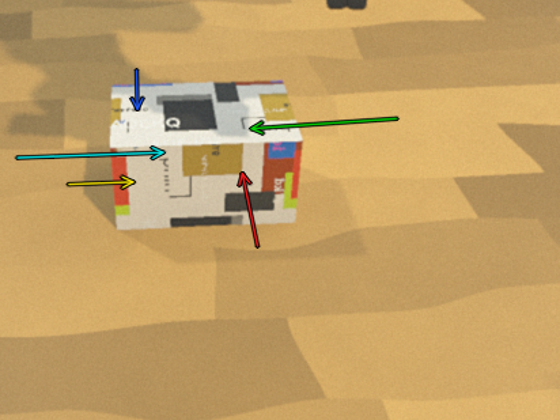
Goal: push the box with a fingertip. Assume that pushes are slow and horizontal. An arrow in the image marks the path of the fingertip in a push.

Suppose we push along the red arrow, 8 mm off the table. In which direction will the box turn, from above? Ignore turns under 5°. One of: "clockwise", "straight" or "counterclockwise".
counterclockwise

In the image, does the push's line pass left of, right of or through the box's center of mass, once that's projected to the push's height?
Right of it

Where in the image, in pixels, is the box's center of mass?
(202, 152)

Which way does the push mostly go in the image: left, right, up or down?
up

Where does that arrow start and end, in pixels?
From (257, 246) to (242, 173)
